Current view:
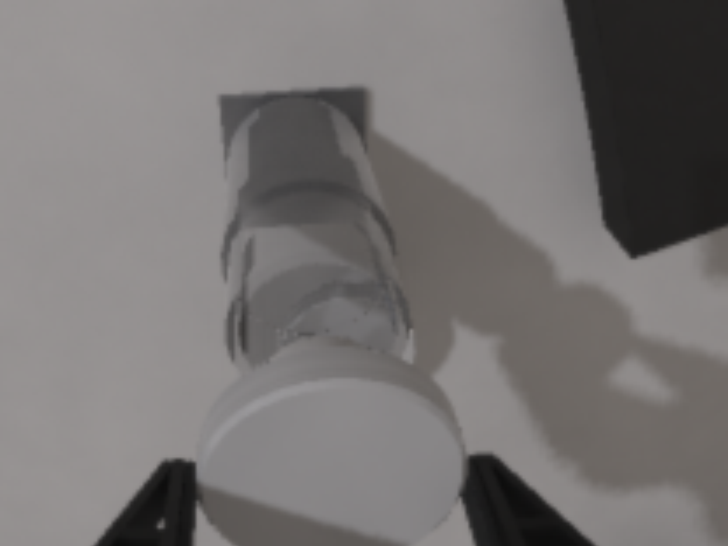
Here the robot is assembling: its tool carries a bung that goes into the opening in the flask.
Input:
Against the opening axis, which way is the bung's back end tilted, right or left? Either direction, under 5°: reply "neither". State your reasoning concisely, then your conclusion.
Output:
Leading end at (322, 388)
20 mm back along its center line: (330, 462)
If it were straight, that would be at (330, 462)
The difference has a component of 0.0 px left
At about 6.01 px/mm, that's 0.0 / 6.01 = 0.0 mm
Its back end leans asin(0.0 / 20) = 0° that way
=> neither
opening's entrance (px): (318, 332)
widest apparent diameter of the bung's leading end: 129 px
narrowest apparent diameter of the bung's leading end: 100 px
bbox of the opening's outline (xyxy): [238, 263, 396, 394]
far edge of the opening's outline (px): (325, 394)
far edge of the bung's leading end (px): (327, 435)
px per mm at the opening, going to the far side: 4.1
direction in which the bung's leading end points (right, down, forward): [0.00, -0.46, 0.89]
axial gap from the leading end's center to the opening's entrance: 14.3 mm
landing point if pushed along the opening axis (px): (317, 344)
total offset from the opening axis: 2.9 mm
